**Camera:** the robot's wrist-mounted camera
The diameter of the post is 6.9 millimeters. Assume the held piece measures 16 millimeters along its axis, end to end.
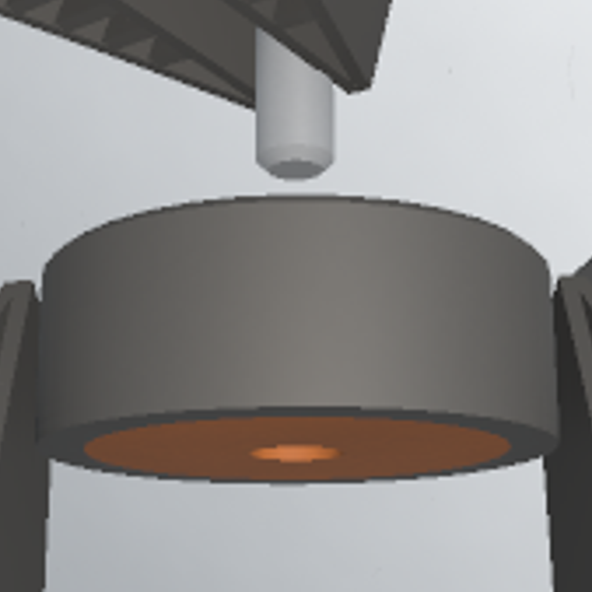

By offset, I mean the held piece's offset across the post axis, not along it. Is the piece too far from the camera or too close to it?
Too far from the camera, by 4.3 mm.

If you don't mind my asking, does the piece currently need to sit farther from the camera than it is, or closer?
closer
